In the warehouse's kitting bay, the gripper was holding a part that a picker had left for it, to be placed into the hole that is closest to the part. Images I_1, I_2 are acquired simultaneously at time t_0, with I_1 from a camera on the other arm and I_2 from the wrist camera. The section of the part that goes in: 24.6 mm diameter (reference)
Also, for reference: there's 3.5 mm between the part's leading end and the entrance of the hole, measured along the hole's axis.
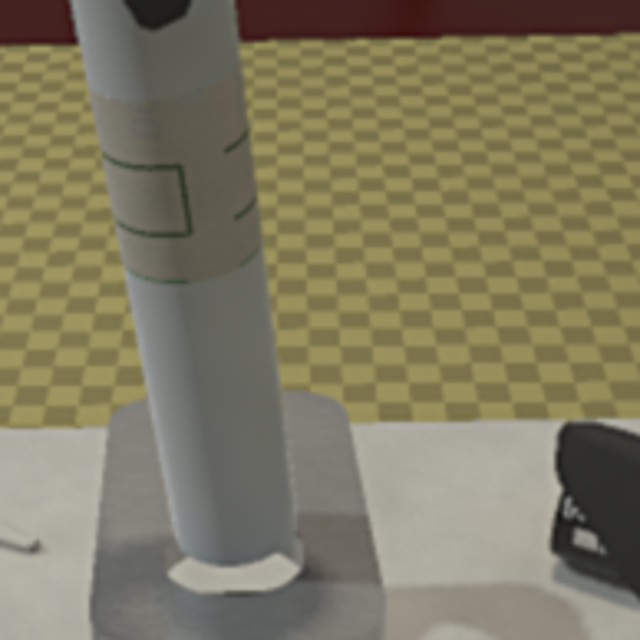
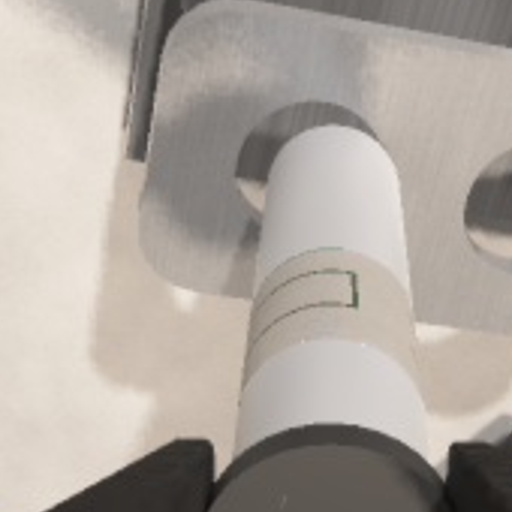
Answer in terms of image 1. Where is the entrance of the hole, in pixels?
[233, 555]

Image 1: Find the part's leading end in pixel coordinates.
[236, 529]

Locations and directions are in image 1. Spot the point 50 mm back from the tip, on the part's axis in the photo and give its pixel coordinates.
[203, 316]

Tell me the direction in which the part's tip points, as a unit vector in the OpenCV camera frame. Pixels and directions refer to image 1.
[0.13, 0.78, 0.62]

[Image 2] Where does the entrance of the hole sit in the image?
[310, 173]

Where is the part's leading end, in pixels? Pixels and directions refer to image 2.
[333, 189]

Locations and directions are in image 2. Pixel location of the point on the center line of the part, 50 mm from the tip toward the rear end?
[332, 290]

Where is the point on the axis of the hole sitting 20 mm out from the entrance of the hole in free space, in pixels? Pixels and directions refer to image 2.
[322, 221]

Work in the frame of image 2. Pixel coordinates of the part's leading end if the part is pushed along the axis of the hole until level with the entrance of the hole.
[330, 181]

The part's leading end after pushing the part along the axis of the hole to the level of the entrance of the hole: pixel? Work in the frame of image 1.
[237, 544]

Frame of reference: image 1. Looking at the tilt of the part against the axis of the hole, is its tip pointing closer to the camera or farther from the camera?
farther

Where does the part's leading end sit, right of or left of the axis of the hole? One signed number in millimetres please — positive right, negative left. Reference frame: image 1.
0.8

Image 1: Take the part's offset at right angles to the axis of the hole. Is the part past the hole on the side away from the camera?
Yes

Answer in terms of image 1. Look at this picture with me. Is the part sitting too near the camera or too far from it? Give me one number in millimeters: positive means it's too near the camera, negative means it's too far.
-4.0 mm

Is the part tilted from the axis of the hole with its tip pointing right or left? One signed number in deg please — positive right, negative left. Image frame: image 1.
5

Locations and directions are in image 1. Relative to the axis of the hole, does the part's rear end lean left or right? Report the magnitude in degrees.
left, 5°
